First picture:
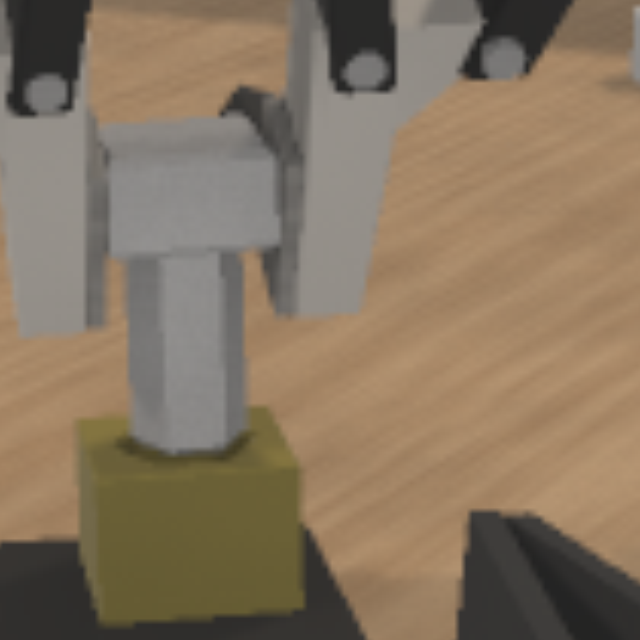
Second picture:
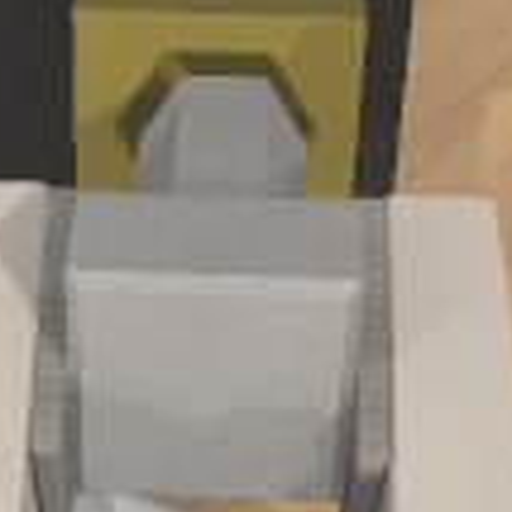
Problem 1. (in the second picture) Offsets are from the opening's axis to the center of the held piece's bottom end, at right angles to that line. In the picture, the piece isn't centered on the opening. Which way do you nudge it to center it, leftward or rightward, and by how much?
Leftward, 1 mm
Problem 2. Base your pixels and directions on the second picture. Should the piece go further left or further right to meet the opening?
left
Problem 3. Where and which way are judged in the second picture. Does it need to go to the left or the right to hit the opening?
left
